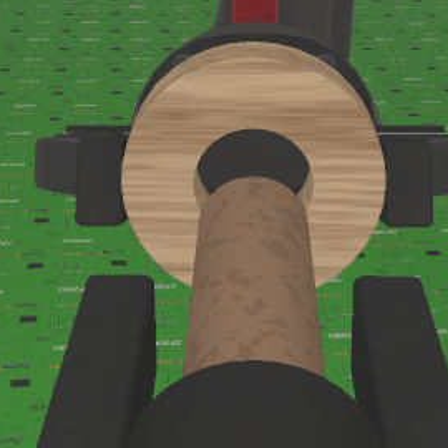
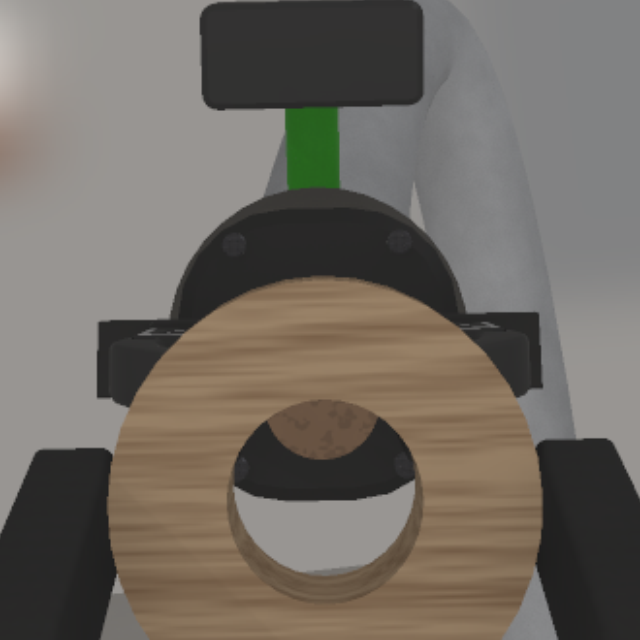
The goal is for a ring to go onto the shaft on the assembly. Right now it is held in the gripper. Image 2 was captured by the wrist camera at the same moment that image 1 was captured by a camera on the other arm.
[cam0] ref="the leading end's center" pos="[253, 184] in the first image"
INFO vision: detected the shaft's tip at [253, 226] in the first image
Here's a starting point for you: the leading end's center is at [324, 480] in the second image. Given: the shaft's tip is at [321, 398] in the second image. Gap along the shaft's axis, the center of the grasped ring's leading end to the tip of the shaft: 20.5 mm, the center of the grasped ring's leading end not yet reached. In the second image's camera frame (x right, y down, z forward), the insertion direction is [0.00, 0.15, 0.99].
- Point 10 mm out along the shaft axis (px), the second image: [322, 411]
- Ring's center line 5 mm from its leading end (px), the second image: [324, 492]
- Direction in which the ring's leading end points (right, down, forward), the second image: [0.00, 0.13, 0.99]
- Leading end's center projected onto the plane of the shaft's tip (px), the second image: [322, 443]
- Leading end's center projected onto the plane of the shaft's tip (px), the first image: [253, 262]
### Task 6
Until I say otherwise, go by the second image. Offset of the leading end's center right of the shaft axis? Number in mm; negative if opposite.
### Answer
0.1
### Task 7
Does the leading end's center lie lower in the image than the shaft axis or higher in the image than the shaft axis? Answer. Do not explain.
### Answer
Lower
